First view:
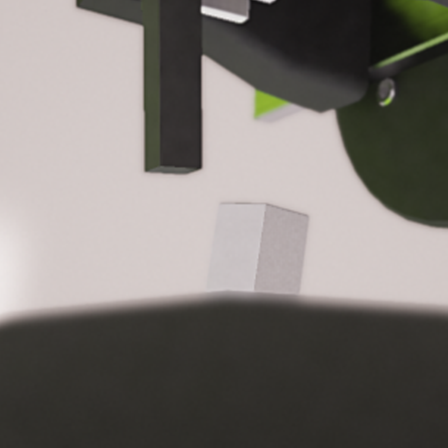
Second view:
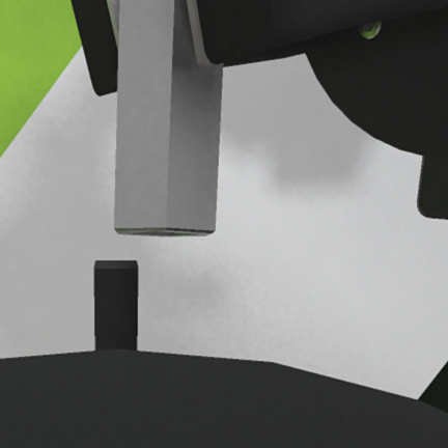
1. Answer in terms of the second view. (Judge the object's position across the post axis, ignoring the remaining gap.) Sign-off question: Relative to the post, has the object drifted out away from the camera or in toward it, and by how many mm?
In toward the camera, 10 mm
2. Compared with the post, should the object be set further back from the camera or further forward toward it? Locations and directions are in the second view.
Further back
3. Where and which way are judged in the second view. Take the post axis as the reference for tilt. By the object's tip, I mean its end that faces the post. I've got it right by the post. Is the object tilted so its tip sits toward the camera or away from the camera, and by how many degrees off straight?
Tip toward the camera, 11°
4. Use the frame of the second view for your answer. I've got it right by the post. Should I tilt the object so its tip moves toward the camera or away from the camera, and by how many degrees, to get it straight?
Tip away from the camera, 11°
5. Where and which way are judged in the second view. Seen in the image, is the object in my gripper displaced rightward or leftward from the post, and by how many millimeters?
Rightward, 6 mm
